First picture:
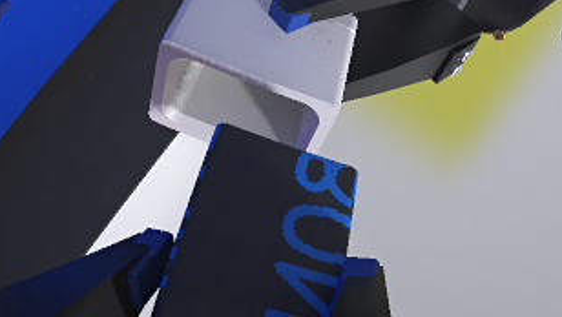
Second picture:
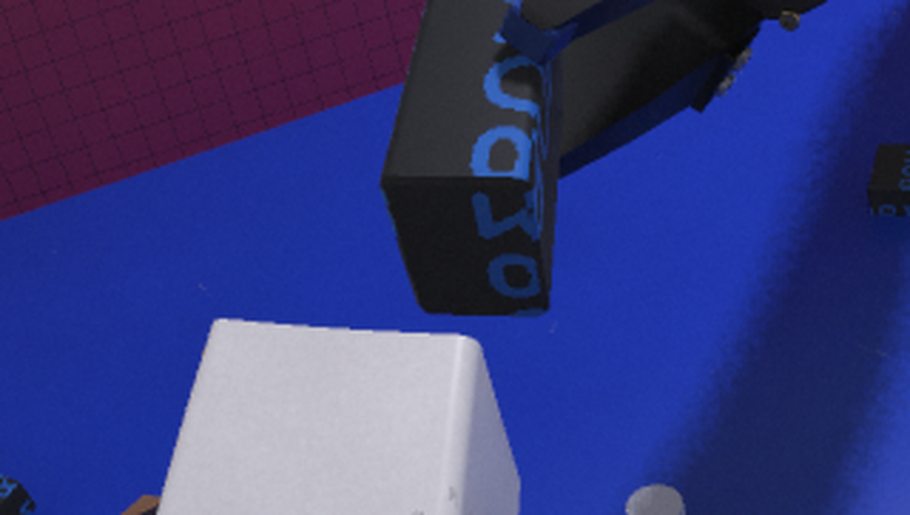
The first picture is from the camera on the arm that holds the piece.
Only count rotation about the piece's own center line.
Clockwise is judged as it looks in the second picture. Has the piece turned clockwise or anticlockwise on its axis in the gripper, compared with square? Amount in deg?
anticlockwise, 24°

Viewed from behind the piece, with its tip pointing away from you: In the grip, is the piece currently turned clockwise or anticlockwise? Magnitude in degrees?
clockwise, 24°
